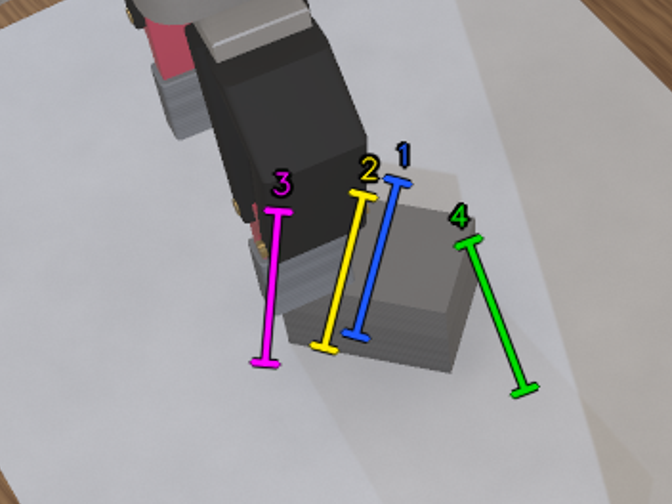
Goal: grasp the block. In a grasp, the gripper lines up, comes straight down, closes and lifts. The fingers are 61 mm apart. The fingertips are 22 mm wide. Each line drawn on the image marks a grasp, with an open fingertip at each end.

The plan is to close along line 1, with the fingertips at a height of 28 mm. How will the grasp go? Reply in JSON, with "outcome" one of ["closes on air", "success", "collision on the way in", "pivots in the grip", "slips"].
{"outcome": "success"}
